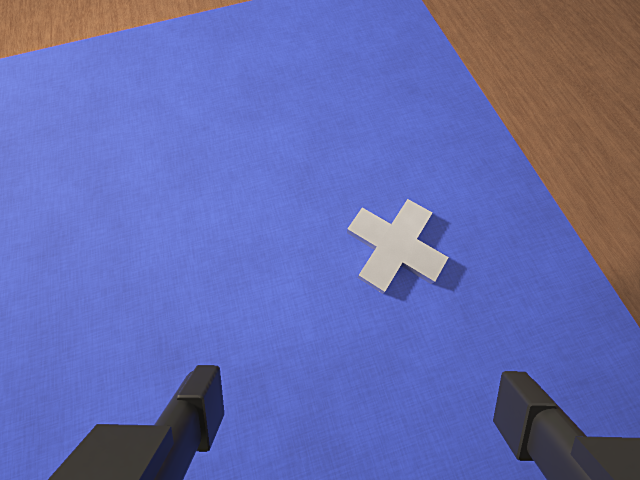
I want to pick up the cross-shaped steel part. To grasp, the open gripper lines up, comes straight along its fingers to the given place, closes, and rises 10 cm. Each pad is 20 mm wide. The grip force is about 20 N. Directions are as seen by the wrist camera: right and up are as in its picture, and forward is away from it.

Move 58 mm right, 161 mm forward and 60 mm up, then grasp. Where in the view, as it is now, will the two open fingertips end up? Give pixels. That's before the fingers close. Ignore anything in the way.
(342, 237) and (455, 237)

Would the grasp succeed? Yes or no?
No

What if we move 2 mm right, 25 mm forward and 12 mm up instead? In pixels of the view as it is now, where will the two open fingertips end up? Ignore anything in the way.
(243, 338) and (467, 342)

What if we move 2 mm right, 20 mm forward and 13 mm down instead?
(242, 396) and (474, 402)

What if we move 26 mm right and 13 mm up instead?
(290, 357) and (566, 362)

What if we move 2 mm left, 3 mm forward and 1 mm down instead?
(219, 387) and (484, 393)
